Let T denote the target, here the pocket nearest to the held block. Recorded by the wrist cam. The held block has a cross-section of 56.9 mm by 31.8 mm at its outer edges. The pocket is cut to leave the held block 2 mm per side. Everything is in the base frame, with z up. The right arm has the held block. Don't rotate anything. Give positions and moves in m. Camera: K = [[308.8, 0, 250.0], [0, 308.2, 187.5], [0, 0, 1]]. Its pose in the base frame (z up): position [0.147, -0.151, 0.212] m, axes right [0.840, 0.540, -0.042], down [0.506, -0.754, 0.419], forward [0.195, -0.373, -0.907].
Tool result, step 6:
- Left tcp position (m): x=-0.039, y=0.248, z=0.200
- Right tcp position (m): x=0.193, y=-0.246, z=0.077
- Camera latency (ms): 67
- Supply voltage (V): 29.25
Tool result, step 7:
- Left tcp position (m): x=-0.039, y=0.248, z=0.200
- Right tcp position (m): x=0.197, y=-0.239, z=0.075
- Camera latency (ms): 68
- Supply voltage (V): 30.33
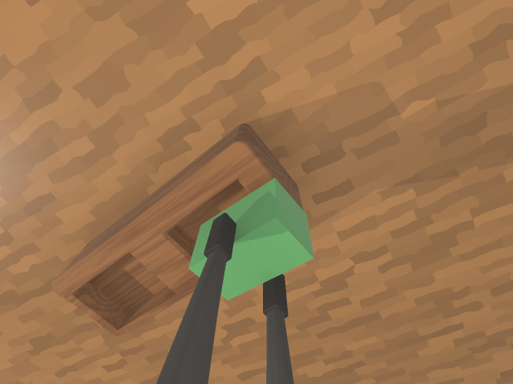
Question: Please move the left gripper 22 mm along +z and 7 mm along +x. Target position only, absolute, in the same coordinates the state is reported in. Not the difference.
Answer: x=-0.032, y=0.248, z=0.222

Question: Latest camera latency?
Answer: 68 ms

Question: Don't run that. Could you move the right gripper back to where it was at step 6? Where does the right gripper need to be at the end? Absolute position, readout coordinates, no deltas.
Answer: x=0.193, y=-0.246, z=0.077

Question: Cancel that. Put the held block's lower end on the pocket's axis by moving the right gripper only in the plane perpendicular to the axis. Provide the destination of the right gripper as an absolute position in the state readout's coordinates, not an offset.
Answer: x=0.184, y=-0.259, z=0.075
